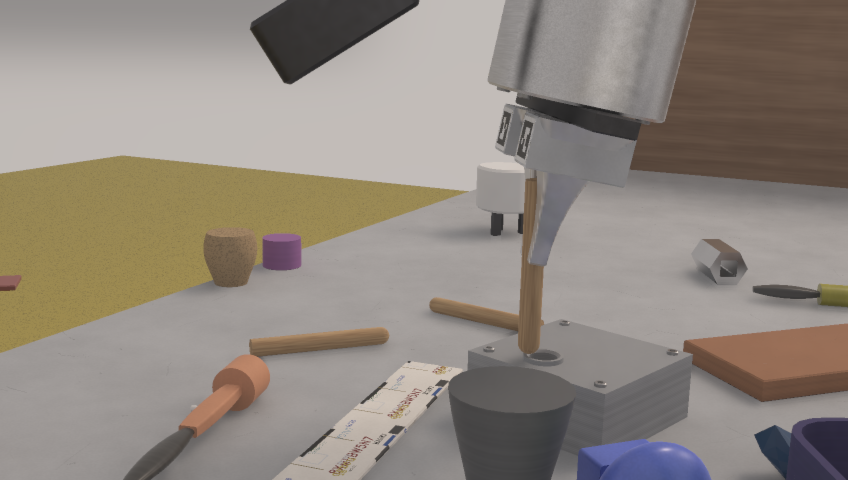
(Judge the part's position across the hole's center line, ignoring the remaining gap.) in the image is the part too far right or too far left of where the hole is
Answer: too far left
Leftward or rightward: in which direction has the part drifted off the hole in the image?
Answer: Leftward
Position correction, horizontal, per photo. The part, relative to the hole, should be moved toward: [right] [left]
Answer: Right
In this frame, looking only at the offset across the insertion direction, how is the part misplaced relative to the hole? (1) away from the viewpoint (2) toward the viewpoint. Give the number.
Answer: 2
